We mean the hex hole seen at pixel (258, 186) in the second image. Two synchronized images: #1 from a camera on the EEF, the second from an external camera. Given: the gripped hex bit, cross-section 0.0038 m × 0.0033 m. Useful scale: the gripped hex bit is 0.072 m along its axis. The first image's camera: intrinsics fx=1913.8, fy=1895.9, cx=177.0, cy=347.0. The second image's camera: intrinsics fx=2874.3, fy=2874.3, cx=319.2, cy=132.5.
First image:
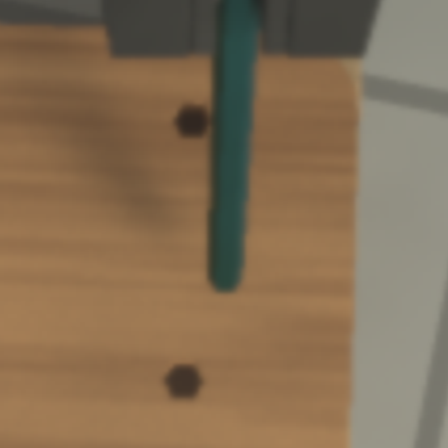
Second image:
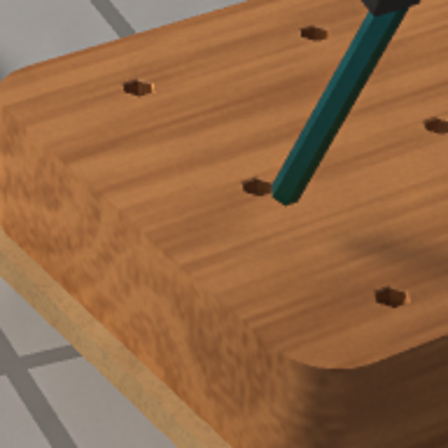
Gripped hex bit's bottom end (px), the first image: (224, 279)
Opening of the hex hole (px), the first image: (182, 380)
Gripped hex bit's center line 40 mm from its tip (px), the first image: (235, 46)
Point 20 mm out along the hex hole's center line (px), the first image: (190, 375)
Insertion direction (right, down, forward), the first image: [-0.03, 0.04, 1.00]
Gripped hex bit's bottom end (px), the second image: (284, 194)
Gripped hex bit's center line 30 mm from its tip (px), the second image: (369, 44)
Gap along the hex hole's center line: 5.9 mm
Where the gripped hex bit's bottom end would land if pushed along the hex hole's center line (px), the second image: (281, 234)
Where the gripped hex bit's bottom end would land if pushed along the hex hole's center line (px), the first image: (221, 283)
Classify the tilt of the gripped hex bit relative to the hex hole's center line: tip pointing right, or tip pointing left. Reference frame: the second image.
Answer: Left
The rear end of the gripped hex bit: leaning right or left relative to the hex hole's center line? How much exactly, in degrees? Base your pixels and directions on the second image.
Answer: Right, 17°
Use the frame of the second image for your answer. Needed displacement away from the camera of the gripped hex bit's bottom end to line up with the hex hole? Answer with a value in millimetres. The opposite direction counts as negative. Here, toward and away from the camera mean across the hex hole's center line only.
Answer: 10.7
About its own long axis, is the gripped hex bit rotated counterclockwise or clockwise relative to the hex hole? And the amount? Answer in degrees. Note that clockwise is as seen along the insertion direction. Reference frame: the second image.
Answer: Hard to tell from this view: somewhere between 2° clockwise and 26° counterclockwise. I'd look again from closer, or from another side.
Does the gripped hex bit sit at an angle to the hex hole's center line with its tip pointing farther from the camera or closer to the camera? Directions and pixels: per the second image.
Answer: Farther
